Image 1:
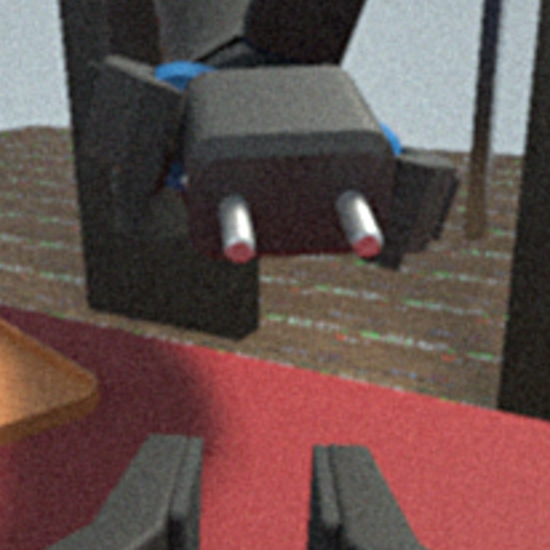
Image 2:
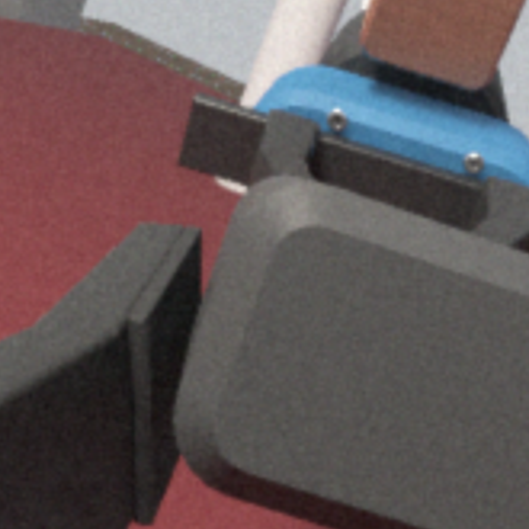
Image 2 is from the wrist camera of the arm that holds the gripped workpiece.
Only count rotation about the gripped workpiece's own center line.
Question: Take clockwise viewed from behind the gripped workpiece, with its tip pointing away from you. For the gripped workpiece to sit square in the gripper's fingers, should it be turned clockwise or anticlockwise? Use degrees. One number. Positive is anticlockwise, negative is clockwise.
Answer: 16

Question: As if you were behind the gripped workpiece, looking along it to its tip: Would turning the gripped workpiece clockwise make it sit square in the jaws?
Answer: no

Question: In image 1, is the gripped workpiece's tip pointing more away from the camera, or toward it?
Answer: toward

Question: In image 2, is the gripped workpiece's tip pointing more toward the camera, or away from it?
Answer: away
